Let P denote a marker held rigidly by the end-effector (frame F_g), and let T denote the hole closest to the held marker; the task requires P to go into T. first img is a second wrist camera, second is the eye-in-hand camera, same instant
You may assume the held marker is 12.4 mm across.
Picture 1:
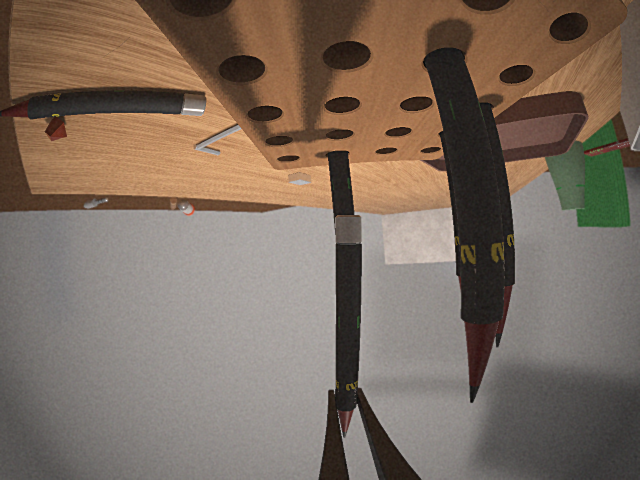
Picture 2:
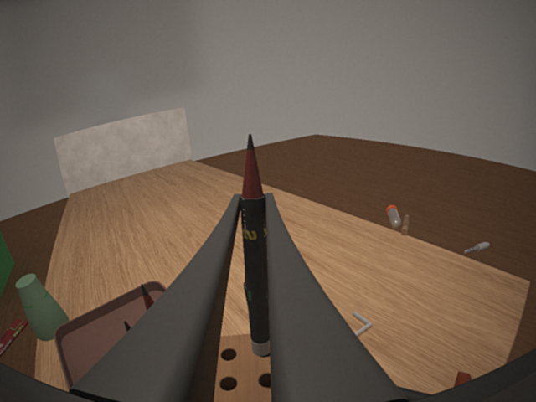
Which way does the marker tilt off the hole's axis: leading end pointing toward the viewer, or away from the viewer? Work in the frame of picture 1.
toward
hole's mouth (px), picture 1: (339, 135)
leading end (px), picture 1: (348, 215)
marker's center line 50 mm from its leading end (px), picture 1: (348, 318)
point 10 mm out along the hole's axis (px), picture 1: (341, 154)
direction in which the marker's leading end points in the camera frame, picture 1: [-0.01, -1.00, -0.07]
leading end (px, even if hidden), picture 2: (261, 350)
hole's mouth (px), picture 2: (267, 379)
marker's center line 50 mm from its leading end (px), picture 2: (257, 291)
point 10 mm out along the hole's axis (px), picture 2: (265, 373)
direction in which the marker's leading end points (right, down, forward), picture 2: [0.03, 0.95, 0.30]
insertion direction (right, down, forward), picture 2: [0.10, 0.93, 0.36]
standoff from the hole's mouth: 39.8 mm
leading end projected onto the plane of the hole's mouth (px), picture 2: (267, 380)
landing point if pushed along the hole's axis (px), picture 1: (339, 135)
